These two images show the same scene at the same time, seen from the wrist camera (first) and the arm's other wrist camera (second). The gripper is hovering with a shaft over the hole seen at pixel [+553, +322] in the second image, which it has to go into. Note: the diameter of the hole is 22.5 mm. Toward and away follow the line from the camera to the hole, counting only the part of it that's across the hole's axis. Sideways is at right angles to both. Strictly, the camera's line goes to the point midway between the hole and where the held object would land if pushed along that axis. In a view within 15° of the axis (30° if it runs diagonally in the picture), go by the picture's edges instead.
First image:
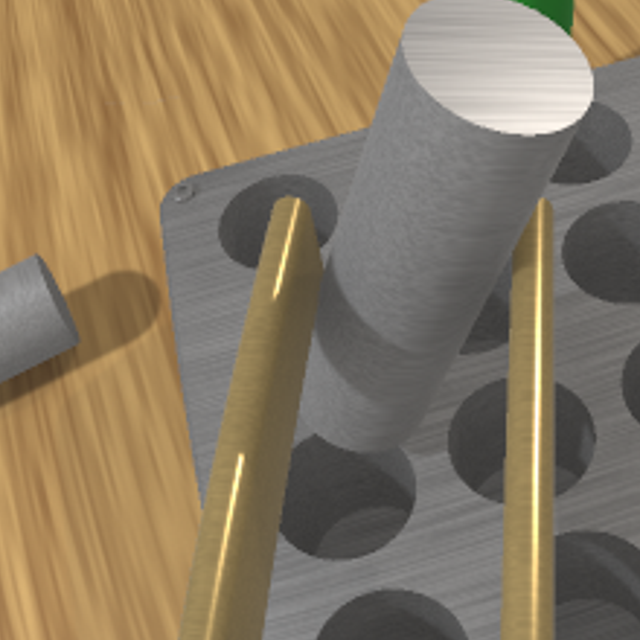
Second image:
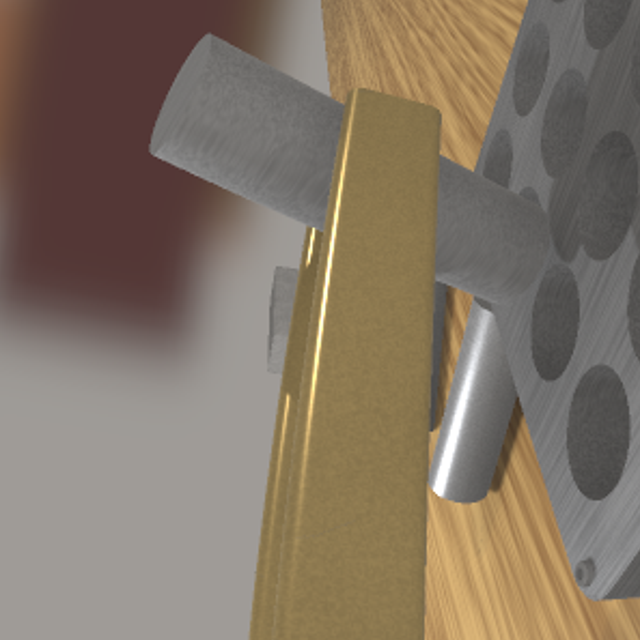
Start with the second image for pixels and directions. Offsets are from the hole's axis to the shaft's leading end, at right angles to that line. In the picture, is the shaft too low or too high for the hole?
It's too high in the picture.
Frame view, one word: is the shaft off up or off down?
up
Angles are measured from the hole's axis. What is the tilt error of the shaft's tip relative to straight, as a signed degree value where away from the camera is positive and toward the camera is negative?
+18°
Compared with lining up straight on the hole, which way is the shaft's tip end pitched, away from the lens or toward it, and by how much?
Away from the lens, 18°
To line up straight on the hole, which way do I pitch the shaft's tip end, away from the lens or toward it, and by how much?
Toward the lens, 18°
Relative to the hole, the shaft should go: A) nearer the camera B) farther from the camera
A
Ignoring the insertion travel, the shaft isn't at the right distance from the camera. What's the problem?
It's too far from the camera.
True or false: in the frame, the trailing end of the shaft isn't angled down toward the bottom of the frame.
True
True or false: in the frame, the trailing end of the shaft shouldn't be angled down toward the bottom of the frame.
False
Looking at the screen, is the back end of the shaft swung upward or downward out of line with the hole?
upward
